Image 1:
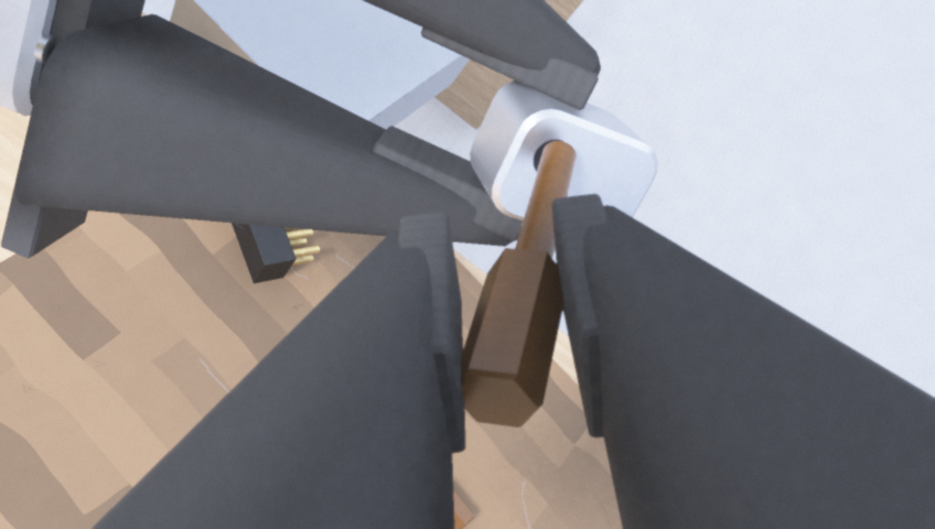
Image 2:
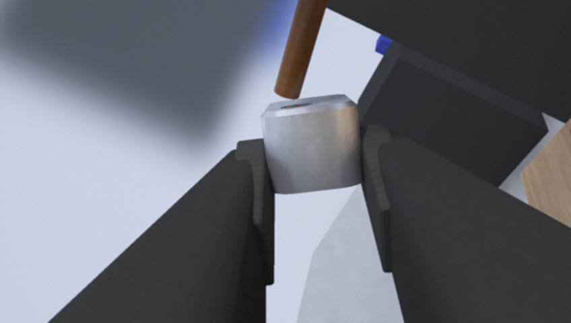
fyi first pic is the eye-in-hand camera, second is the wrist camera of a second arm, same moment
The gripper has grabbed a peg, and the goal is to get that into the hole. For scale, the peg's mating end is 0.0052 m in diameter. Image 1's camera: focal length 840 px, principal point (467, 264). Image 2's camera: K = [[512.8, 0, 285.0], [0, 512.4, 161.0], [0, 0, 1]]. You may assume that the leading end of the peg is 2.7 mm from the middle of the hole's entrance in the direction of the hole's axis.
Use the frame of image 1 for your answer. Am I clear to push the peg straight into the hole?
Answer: Not yet. Swing the peg's rear end 26 deg right and 12 deg toward the top of the picture, pivoting on its tip. Move the peg 1.7 mm toward the bottom of the picture. Then push it straight in.
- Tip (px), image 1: (559, 155)
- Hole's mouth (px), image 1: (552, 158)
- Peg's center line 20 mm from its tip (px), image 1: (537, 239)
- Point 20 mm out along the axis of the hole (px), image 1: (599, 215)
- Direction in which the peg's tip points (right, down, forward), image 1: [0.23, -0.66, 0.71]
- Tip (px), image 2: (286, 93)
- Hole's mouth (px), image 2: (296, 105)
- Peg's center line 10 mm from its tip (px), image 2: (300, 45)
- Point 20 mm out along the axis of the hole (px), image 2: (283, 1)
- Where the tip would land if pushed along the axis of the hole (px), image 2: (288, 107)
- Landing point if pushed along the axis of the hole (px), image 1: (553, 148)
